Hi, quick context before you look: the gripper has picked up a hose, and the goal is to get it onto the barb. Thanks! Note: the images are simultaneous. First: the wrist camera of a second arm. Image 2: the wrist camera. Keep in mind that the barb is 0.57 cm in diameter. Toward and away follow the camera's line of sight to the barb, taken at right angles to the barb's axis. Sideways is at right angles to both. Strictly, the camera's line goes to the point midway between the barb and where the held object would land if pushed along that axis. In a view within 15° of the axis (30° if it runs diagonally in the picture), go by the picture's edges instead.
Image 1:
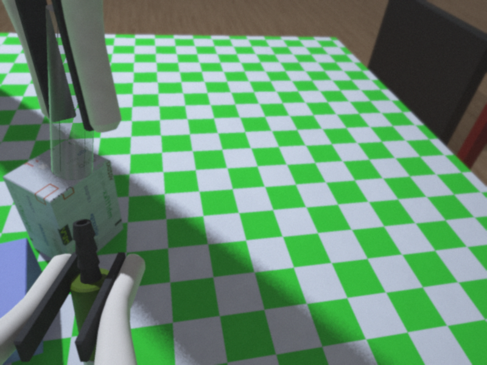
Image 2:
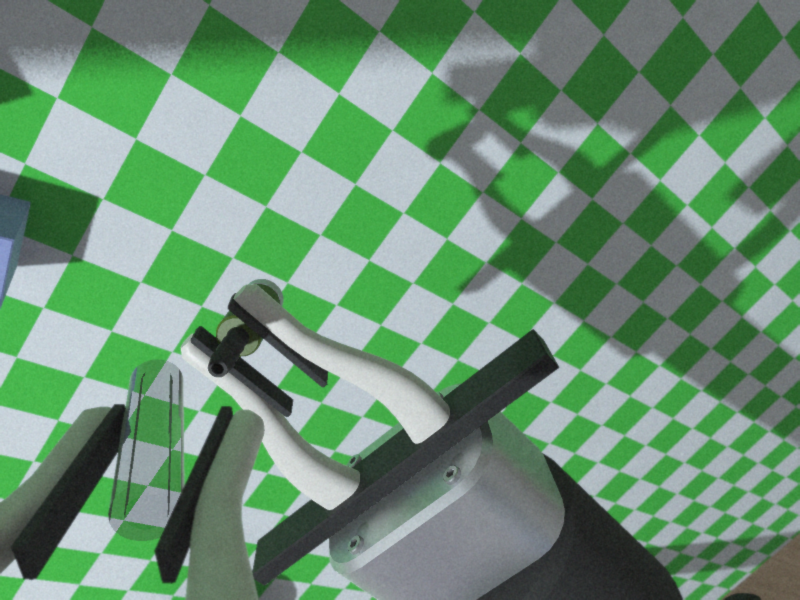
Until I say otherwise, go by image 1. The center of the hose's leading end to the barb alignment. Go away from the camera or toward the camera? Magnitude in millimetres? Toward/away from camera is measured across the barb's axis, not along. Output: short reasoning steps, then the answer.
Image 1: leading end at (72, 170), barb at (81, 222)
Image 2: leading end at (156, 381), barb at (217, 368)
Let g be the gap along the axis, d the offset away from image 1's camera, and s the offset to the right in image 1
s ≈ -0.1 mm
In image 1 it looks 14.6 mm out along the axis: 0.92 g + 0.38 d = 14.6
In image 2 it looks -8.9 mm across the axis (right is positive): -0.98 d - 0.21 s = -8.9
Solving: g = 12.1 mm, d = 9.1 mm
Answer: toward, 9.1 mm

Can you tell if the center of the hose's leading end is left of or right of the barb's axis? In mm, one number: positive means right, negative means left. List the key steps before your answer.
Leading end at (72, 170), barb at (81, 222)
Gap along the axis ≈ 12.0 mm
Pushed straight on, it lands at (79, 210)
Its miss has a component of 0.5 px left
Scale that way ≈ 3.99 px/mm
Offset = 0.5 / 3.99 = 0.1 mm
Answer: -0.1

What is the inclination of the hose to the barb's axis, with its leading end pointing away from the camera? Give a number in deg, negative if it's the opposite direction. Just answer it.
18

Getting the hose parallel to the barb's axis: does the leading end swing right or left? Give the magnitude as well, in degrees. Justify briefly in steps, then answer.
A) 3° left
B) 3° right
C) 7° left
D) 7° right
Leading end at (72, 170)
20 mm back along its center line: (72, 102)
If it were straight, that would be at (59, 95)
The difference has a component of 11.2 px right
At about 4.36 px/mm, that's 11.2 / 4.36 = 2.6 mm
Its back end leans asin(2.6 / 20) = 7° that way, so its leading end points left
Answer: D
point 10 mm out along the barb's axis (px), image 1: (75, 186)
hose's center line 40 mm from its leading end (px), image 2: (147, 506)
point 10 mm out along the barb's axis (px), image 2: (203, 391)
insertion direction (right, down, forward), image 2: [0.02, -0.36, 0.93]
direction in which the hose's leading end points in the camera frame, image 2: [-0.32, -0.34, 0.88]
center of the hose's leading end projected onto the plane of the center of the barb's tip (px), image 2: (178, 355)

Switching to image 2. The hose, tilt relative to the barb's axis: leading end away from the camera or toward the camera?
away

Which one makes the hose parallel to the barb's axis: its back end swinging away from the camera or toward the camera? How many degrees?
away, 12°
